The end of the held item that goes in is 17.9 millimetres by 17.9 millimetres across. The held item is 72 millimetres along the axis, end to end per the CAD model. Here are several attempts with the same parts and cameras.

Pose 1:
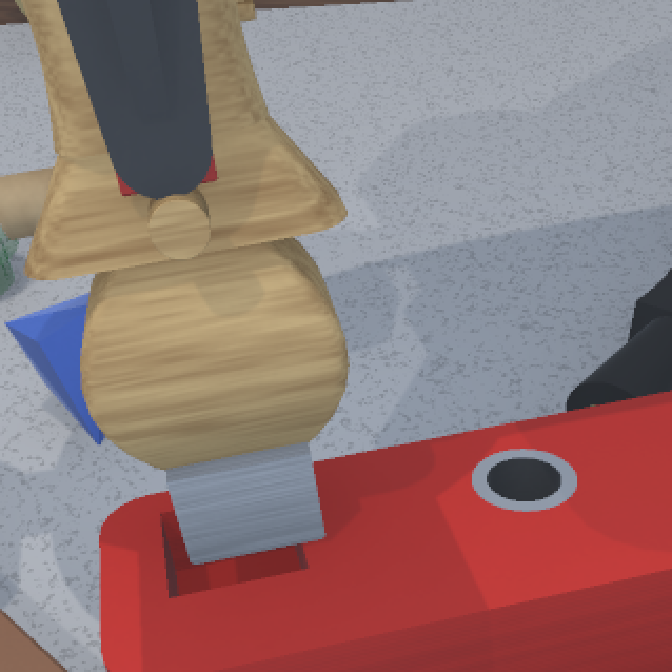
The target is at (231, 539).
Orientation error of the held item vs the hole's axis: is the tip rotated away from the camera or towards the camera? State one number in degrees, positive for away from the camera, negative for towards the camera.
0
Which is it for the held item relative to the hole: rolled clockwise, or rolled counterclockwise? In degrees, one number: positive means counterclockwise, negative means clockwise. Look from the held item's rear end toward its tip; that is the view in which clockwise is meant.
-3
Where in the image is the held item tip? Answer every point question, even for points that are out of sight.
(253, 512)

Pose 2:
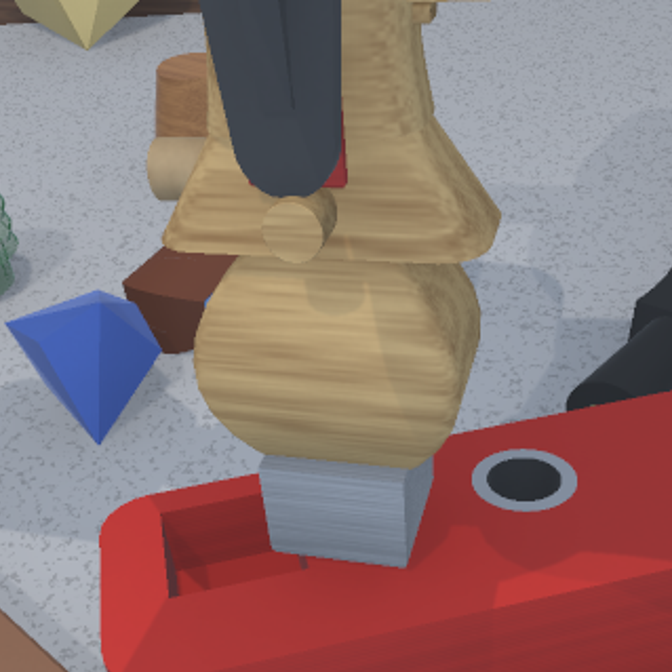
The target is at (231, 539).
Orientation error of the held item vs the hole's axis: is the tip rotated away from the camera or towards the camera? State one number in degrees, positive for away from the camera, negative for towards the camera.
2
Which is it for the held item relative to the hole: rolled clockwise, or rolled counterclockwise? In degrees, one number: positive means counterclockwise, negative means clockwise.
-28
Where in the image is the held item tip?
(355, 517)

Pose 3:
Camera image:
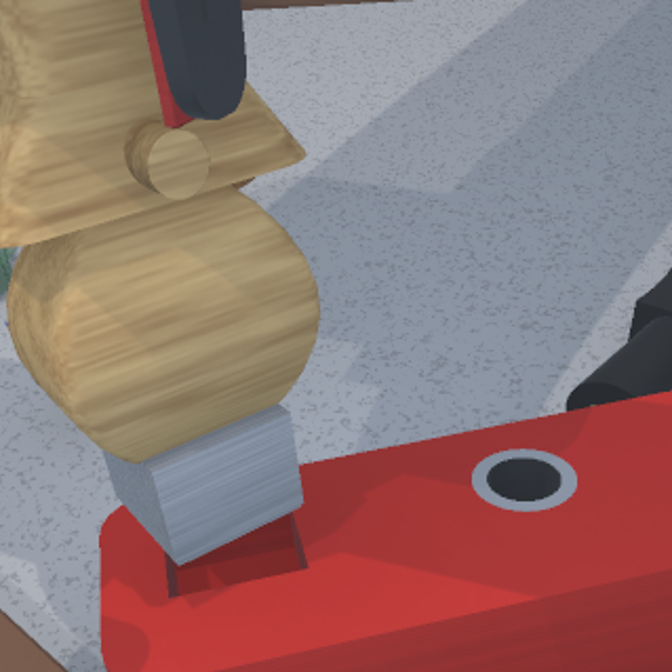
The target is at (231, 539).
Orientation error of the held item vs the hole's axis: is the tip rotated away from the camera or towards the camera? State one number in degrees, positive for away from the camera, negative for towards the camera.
-1
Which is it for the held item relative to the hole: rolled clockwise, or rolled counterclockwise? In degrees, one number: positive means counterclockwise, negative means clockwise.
22
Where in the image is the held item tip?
(209, 504)

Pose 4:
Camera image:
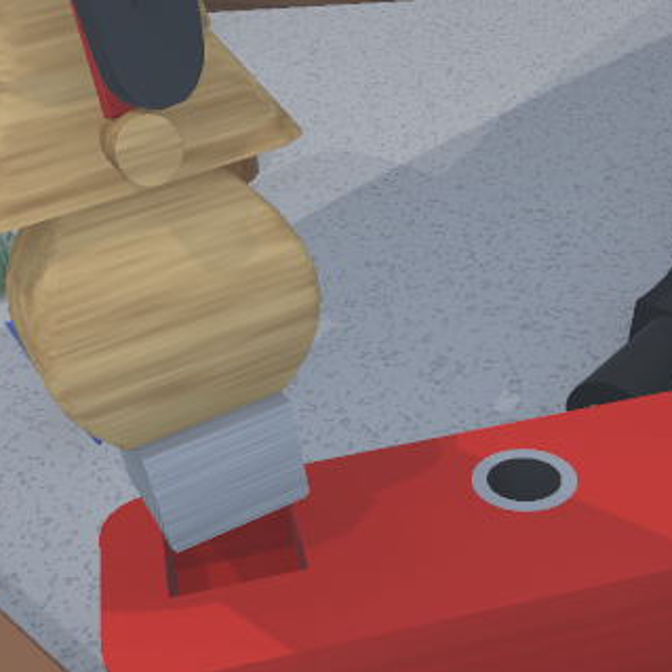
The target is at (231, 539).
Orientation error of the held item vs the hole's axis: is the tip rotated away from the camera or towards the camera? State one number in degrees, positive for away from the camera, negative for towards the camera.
0
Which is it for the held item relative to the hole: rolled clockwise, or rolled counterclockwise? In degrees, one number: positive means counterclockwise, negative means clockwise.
15
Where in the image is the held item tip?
(217, 489)

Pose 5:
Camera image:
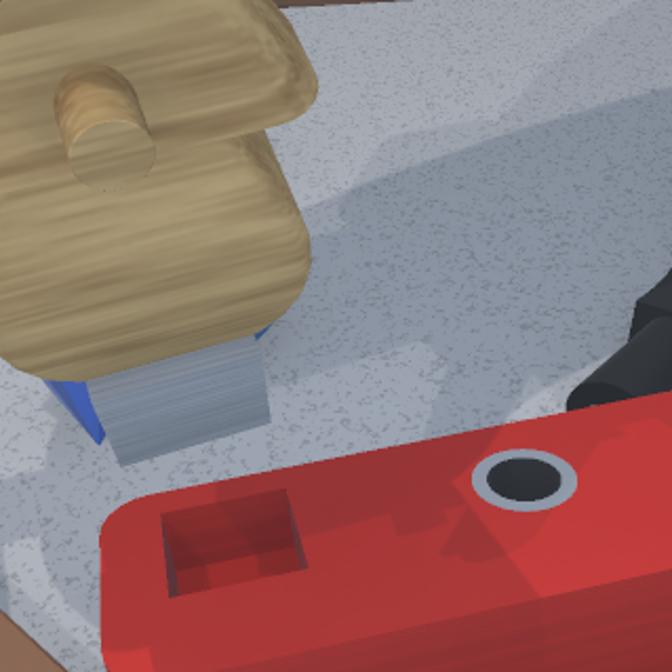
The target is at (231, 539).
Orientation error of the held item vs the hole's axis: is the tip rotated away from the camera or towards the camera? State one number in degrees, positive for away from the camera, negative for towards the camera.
26
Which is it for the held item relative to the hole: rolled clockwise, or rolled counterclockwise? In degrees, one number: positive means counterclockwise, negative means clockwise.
5
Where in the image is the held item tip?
(178, 387)

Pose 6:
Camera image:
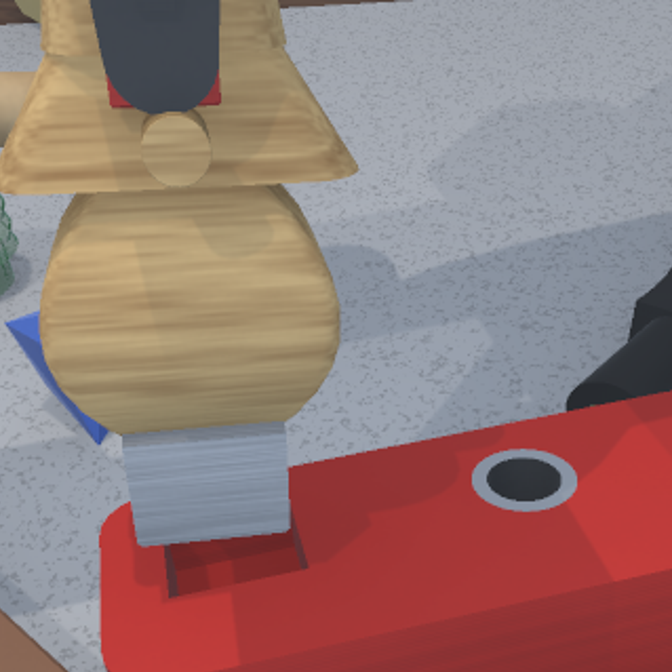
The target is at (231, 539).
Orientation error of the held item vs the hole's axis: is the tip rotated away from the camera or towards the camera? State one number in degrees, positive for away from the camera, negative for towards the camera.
-1
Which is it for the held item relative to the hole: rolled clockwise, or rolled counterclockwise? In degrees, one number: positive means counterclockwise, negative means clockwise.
-3
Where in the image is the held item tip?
(211, 498)
